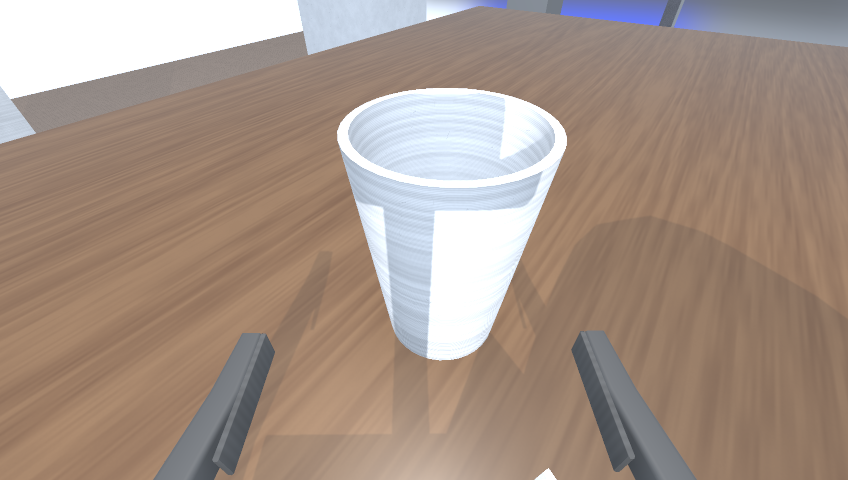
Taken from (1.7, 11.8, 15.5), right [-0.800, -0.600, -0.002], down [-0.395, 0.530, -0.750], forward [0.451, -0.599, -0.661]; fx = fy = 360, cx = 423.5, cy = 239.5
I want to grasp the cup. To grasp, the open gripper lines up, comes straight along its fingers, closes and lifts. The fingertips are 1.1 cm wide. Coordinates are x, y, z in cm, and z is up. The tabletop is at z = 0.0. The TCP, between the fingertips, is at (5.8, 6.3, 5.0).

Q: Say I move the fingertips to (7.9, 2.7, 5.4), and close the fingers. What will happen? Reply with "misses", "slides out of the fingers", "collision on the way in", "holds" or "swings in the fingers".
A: holds
